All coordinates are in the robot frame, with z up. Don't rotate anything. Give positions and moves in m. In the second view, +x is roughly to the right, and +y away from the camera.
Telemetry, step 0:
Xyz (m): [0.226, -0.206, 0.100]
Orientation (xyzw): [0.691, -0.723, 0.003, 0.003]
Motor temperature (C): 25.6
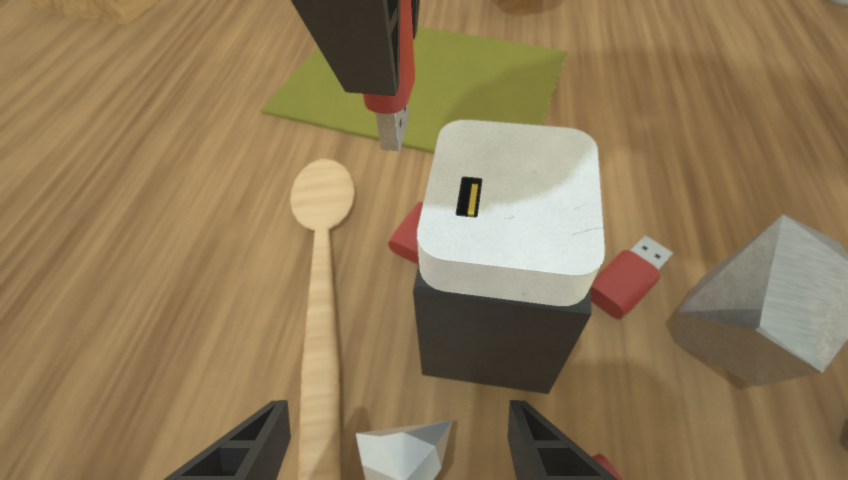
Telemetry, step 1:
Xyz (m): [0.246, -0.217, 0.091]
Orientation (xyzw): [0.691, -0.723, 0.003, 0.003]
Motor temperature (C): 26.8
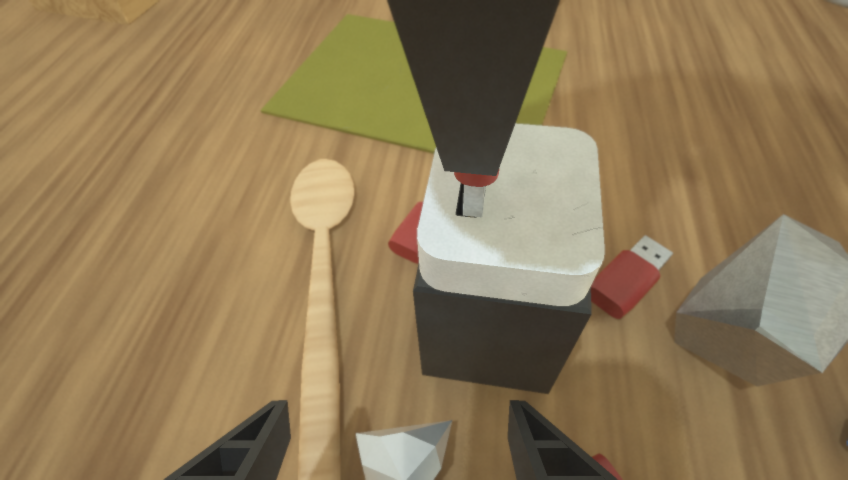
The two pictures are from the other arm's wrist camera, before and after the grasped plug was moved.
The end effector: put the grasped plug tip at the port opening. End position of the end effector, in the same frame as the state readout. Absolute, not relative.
[0.245, -0.216, 0.091]
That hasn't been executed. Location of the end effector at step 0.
[0.226, -0.206, 0.100]
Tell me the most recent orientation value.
[0.691, -0.723, 0.003, 0.003]
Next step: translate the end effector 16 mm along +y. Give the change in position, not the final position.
[0.000, 0.016, 0.000]
